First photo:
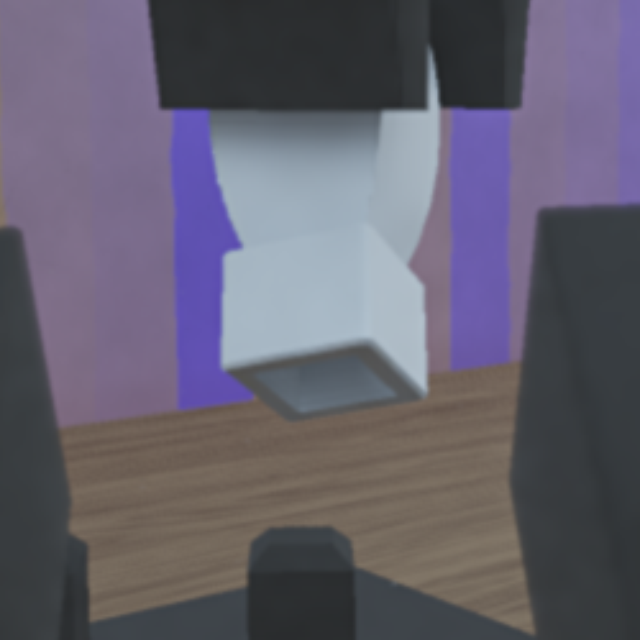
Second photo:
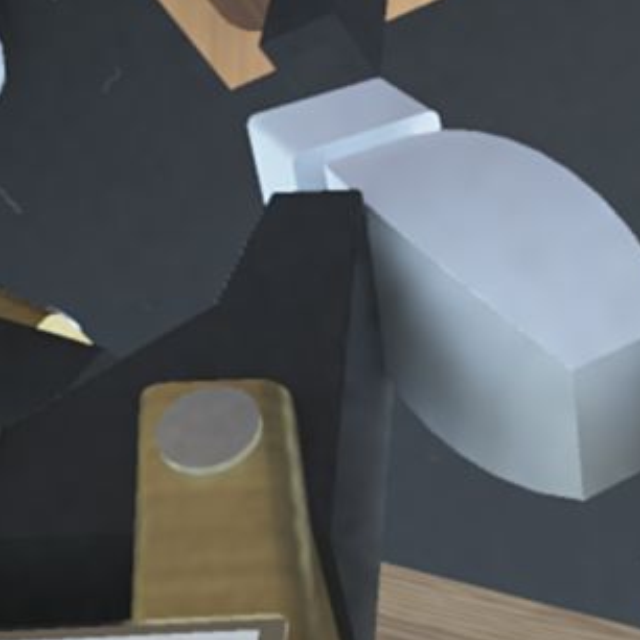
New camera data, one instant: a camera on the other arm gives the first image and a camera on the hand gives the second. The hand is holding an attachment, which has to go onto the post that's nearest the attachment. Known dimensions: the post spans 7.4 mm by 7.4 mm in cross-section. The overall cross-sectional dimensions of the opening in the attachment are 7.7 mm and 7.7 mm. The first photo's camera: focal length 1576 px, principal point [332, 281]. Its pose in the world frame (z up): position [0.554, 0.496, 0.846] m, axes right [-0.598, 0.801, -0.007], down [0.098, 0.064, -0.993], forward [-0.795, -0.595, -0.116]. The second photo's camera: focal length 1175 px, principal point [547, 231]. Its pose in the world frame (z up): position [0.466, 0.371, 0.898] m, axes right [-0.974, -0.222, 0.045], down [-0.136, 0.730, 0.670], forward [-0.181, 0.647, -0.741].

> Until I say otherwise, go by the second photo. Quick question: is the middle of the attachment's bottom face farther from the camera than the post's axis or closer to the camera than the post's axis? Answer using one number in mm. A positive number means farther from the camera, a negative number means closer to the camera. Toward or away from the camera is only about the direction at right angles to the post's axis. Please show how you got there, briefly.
The second photo: leading end at [328, 161], post at [317, 72]
The first photo: leading end at [326, 385], post at [300, 534]
Let g be the gap along the axis, d the offset away from the second photo's camera, and s the offset to the right in the second photo
s ≈ 2.0 mm
In the second photo it looks 6.7 mm out along the axis: 0.58 g + 0.82 d - 0.01 s = 6.7
In the first photo it looks 10.4 mm out along the axis: 0.96 g - 0.17 d + 0.21 s = 10.4
Solving: g = 10.5 mm, d = 0.7 mm
So: 0.7
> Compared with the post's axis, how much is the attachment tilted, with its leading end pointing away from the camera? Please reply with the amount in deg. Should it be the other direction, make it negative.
22
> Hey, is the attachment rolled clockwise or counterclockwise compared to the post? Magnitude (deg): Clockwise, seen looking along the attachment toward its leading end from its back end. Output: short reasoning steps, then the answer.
Across its leading end, its midline runs from [259, 184] to [393, 140]
Matched to the post, that would run from [272, 209] to [383, 115]
So it's rolled about 25° clockwise
So: 25° clockwise
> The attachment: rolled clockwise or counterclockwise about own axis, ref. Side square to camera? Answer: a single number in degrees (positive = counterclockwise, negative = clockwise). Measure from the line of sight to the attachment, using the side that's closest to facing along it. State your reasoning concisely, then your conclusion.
Across its leading end, its midline runs from [259, 184] to [393, 140]
Square to the camera, that would run from [281, 217] to [375, 106]
So it's rolled about 36° clockwise
So: -36
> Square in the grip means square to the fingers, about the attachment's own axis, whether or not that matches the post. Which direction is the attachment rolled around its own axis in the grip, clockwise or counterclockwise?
counterclockwise
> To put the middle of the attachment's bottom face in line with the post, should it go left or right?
left
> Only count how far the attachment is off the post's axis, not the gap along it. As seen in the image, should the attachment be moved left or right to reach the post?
Left
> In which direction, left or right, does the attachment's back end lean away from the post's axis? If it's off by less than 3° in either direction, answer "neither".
right
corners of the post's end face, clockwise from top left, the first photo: [270, 526], [331, 526], [332, 543], [269, 544]
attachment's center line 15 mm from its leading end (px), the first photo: [325, 200]
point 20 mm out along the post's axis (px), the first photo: [298, 252]
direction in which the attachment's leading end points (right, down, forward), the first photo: [0.00, 0.89, -0.45]
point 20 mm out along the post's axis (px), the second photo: [289, 231]
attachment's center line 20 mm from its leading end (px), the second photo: [452, 263]
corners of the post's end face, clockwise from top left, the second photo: [281, 63], [326, 43], [354, 82], [309, 101]
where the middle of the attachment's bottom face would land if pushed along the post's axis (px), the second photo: [340, 84]
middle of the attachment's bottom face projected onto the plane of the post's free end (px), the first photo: [327, 530]
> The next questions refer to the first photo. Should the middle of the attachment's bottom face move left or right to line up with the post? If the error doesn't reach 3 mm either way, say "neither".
neither
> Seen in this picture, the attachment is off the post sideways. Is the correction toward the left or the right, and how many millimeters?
Toward the left, 1.9 mm
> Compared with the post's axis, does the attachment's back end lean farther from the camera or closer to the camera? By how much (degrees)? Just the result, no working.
34° farther
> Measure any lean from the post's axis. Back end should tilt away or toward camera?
toward
